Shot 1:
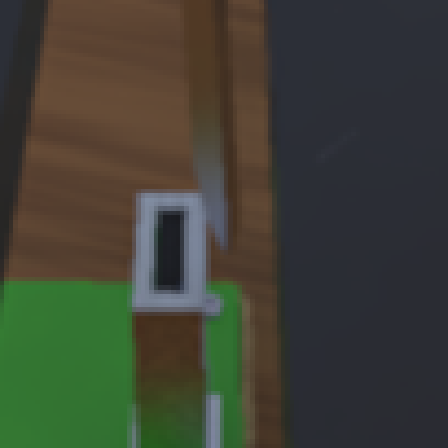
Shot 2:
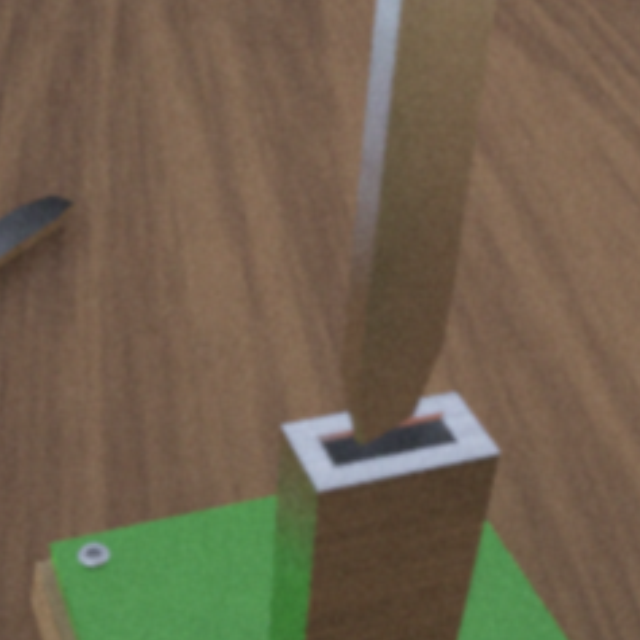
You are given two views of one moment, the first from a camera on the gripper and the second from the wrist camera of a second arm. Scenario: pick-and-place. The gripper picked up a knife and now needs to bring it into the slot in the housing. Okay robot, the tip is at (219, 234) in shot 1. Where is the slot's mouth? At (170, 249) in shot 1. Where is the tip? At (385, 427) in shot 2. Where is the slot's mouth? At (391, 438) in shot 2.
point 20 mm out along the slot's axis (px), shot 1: (168, 144)
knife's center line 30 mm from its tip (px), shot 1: (208, 64)
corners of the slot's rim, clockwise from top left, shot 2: (321, 438), (442, 414), (459, 439), (336, 464)
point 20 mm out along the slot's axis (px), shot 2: (413, 274)
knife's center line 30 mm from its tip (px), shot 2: (423, 127)
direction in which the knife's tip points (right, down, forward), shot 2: [-0.08, 0.75, 0.66]
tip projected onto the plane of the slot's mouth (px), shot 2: (376, 494)
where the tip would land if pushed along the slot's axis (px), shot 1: (219, 278)
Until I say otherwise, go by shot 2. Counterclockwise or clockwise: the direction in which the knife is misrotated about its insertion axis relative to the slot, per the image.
counterclockwise
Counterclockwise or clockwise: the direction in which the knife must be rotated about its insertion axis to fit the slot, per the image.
clockwise
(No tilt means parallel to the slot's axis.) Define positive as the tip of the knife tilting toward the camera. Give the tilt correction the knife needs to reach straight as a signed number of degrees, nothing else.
-2.7
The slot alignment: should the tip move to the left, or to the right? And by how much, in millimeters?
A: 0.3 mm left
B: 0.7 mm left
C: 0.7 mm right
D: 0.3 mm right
C
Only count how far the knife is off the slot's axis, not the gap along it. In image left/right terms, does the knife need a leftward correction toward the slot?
No
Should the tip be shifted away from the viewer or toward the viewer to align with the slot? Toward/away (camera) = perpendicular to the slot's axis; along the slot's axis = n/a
away
